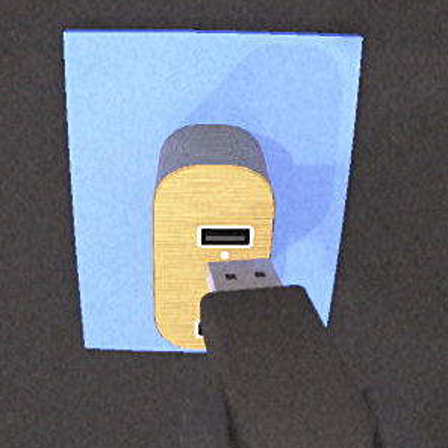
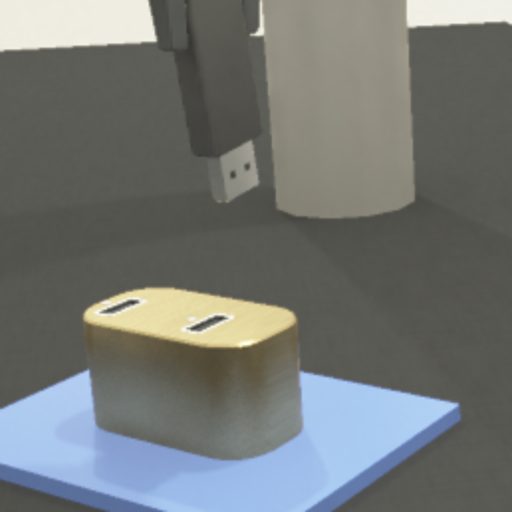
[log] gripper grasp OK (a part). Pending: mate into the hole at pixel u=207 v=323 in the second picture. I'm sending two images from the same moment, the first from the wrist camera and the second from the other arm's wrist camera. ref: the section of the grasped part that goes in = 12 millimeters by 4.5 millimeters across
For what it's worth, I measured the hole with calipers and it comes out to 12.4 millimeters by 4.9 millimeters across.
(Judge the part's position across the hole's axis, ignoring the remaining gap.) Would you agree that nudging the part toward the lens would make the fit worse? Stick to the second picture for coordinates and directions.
Yes
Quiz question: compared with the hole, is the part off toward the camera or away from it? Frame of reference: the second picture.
Toward it
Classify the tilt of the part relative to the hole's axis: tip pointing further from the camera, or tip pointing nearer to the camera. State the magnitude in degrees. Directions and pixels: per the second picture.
6.6 degrees further
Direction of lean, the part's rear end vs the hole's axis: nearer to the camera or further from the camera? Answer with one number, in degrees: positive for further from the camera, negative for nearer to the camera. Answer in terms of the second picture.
-6.6
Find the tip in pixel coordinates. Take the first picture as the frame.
[238, 269]
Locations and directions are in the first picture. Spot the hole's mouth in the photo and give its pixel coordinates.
[225, 236]
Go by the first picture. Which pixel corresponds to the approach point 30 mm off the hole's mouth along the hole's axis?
[231, 308]
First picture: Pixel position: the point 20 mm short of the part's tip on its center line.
[263, 334]
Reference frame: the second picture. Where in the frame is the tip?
[236, 192]
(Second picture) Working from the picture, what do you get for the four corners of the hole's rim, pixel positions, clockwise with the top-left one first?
[183, 329], [216, 314], [231, 317], [198, 332]
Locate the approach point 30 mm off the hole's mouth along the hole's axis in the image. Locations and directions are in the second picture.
[197, 206]
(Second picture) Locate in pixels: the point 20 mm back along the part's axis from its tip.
[222, 111]
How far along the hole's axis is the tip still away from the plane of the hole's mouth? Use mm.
34.7 mm
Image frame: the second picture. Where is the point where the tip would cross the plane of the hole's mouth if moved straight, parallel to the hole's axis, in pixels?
[247, 331]
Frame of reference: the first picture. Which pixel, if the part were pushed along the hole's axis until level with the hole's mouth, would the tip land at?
[229, 190]
